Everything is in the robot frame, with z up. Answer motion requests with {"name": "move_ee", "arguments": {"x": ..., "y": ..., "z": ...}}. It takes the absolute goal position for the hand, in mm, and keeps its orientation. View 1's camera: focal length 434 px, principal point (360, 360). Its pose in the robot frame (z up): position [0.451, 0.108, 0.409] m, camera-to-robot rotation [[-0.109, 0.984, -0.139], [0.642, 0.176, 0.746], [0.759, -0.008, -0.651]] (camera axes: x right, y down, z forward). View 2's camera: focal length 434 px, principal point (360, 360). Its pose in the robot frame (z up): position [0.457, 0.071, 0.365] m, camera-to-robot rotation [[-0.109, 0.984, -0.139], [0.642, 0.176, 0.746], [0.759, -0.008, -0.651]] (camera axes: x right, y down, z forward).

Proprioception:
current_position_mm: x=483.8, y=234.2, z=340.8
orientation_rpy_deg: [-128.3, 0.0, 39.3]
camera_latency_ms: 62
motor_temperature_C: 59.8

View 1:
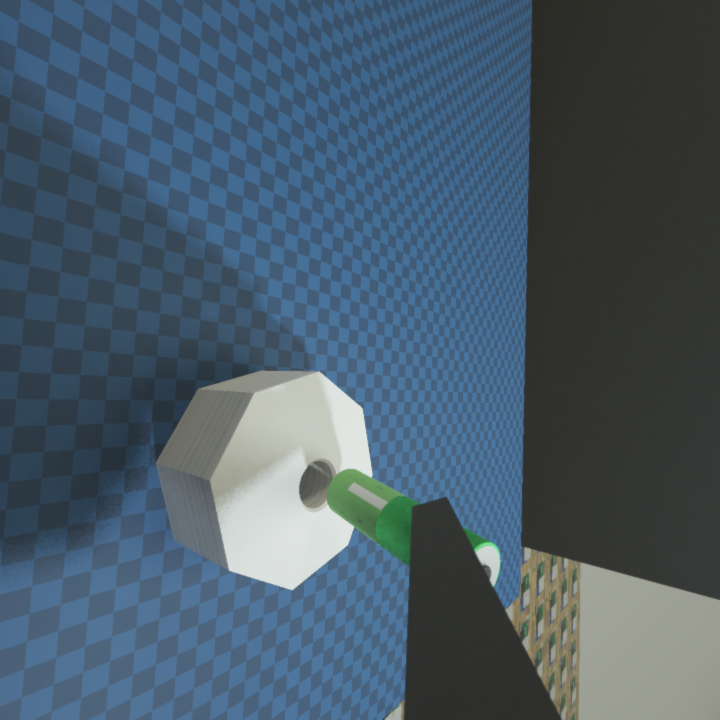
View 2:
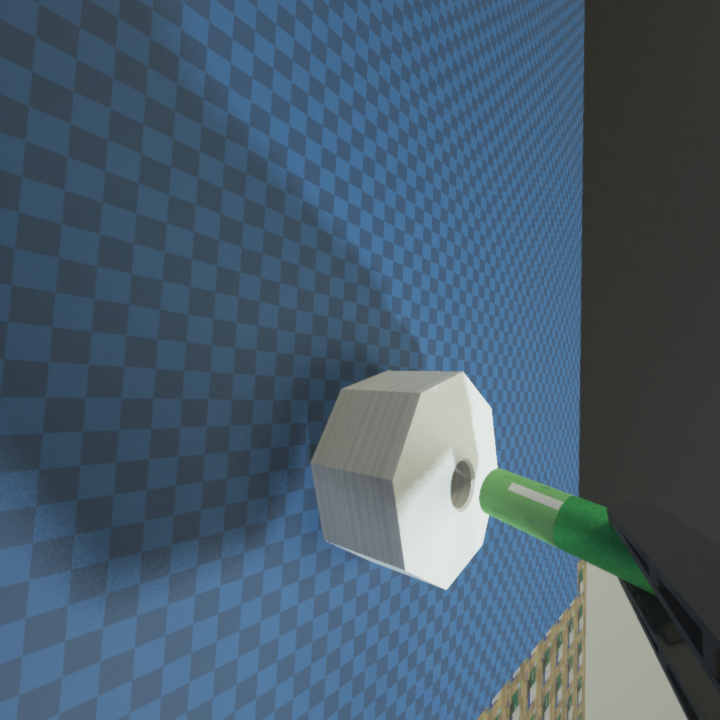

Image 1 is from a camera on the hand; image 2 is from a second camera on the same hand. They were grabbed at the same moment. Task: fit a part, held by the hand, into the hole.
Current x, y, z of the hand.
x=483.8, y=234.2, z=340.8

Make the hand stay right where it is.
{"name": "move_ee", "arguments": {"x": 483.8, "y": 234.2, "z": 340.8}}
